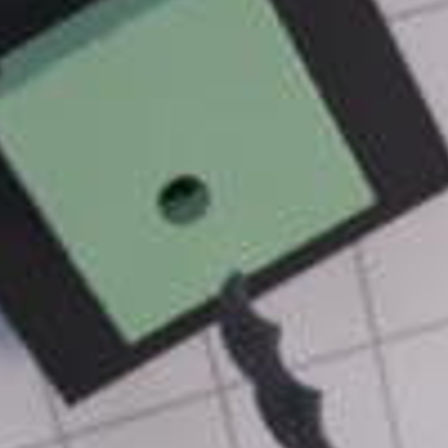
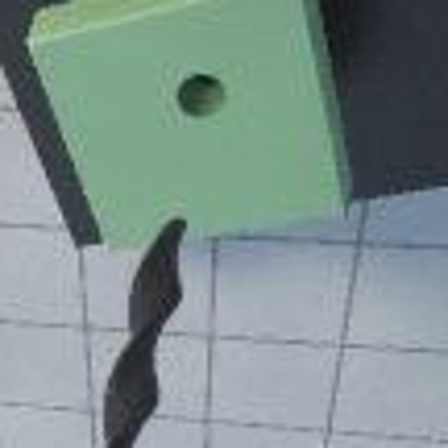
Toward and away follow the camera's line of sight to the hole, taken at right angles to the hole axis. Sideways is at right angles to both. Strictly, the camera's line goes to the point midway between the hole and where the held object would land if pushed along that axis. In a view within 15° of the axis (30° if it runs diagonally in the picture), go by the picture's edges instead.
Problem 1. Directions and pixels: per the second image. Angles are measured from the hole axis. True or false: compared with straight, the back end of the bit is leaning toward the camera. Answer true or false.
false

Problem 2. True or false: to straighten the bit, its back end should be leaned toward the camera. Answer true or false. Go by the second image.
true
